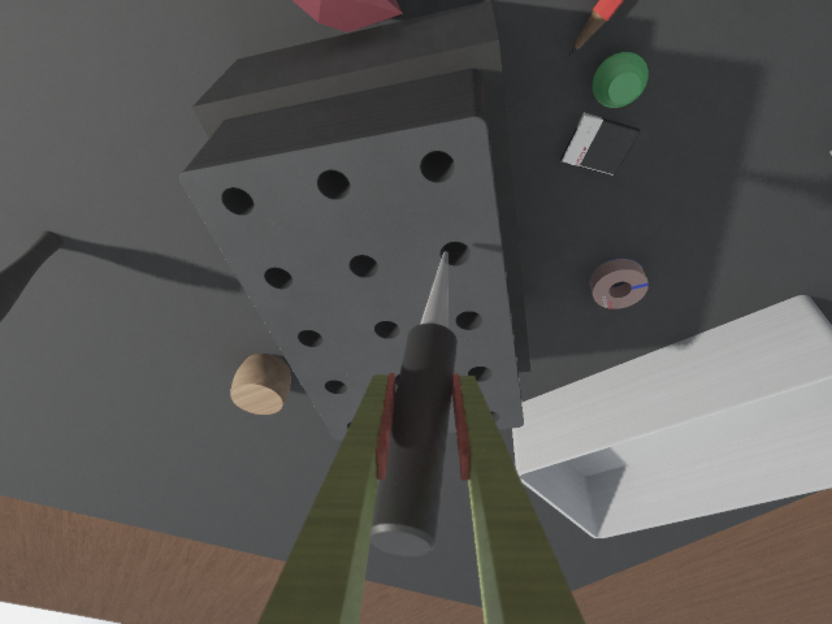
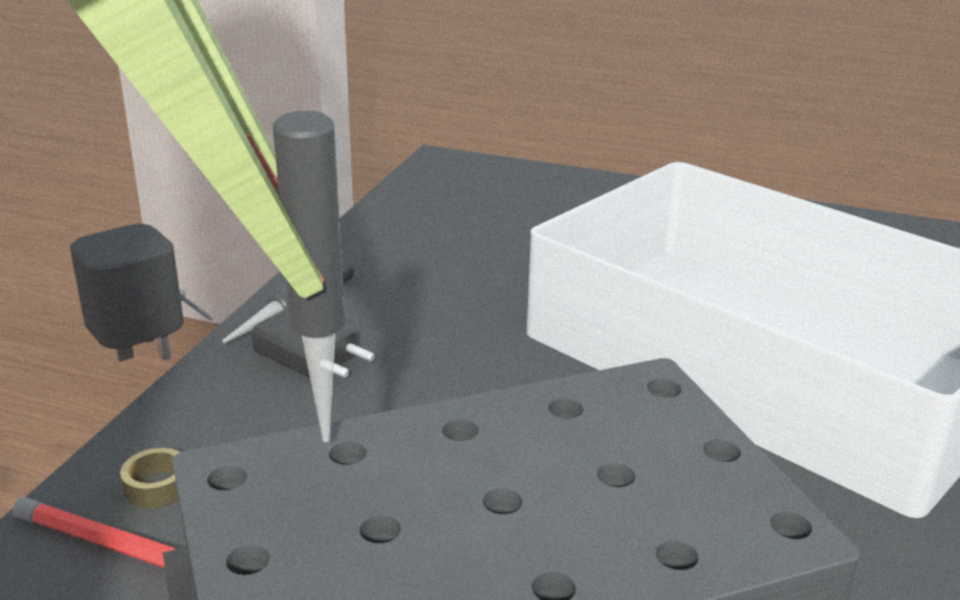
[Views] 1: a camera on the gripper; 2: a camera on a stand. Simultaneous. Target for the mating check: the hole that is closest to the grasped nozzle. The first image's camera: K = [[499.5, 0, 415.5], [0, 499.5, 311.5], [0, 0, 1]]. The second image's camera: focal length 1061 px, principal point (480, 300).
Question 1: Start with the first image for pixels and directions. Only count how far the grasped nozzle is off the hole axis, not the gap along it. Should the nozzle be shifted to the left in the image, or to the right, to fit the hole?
It should be shifted to the right.

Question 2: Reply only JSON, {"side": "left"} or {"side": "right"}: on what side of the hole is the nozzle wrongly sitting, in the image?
{"side": "left"}

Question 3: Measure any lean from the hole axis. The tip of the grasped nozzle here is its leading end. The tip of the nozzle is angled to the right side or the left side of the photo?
It is angled to the right side.

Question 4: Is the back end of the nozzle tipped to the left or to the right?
left

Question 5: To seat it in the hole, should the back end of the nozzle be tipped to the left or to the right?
right

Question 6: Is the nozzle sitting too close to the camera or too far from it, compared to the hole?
Too close

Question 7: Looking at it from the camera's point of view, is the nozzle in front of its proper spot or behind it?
front
